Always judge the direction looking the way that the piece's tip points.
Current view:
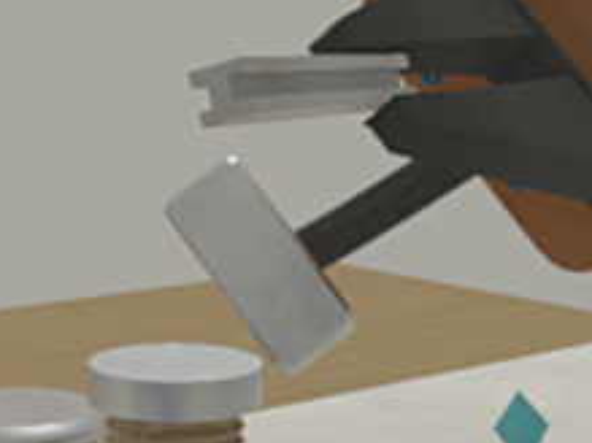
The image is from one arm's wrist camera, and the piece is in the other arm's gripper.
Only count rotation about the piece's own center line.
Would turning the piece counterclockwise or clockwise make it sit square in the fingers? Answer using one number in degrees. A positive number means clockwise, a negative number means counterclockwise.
+24

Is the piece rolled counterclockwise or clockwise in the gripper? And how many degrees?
counterclockwise, 24 degrees

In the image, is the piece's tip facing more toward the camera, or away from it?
toward
